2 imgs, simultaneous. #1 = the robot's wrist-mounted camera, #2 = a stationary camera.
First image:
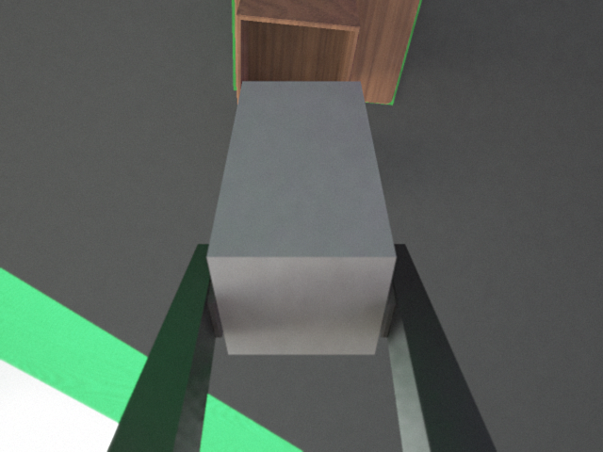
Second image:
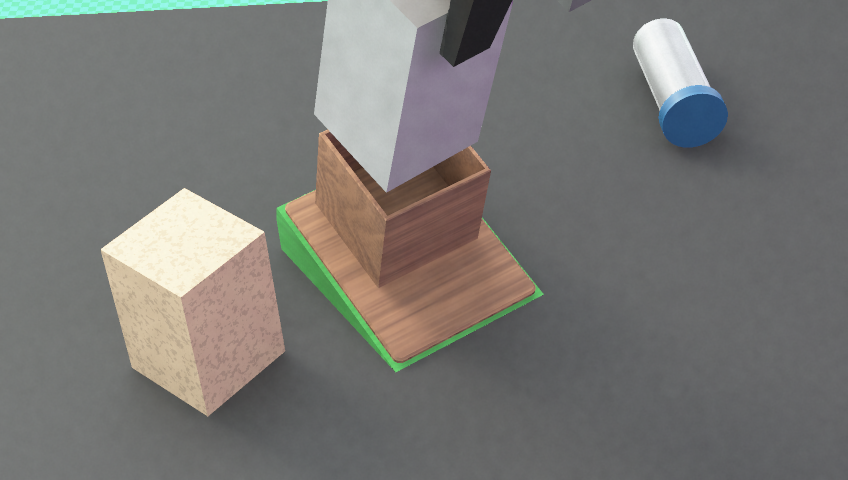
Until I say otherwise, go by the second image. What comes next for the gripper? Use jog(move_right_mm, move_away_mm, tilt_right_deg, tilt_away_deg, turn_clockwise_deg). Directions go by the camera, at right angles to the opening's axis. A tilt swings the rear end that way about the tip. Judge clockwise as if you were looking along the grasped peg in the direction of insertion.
jog(3.9, 8.3, -3, -1, 5)

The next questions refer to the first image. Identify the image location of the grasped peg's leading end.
(301, 132)

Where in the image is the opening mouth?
(293, 78)

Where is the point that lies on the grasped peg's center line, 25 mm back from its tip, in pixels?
(301, 175)

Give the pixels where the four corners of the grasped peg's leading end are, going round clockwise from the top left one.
(242, 81), (360, 81), (351, 175), (251, 175)

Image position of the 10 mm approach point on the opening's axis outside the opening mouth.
(293, 92)

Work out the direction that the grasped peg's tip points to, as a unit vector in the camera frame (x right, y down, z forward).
[0.00, -0.70, 0.72]

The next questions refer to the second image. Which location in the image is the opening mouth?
(404, 151)

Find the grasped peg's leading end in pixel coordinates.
(396, 127)

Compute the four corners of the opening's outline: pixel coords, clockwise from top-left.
(324, 134), (421, 90), (485, 168), (387, 215)

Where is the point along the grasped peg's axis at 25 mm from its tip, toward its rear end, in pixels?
(405, 78)

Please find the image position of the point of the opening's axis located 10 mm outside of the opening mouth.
(407, 133)

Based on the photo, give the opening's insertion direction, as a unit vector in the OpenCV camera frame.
[-0.09, 0.57, 0.82]

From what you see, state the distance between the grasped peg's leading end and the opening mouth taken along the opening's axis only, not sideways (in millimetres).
23

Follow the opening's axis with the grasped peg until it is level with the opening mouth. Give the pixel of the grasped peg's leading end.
(391, 168)

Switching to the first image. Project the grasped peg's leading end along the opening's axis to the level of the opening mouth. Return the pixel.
(302, 98)

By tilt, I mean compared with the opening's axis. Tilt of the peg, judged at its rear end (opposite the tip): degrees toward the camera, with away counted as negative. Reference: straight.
2.7°

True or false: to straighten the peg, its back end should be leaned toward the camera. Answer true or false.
false
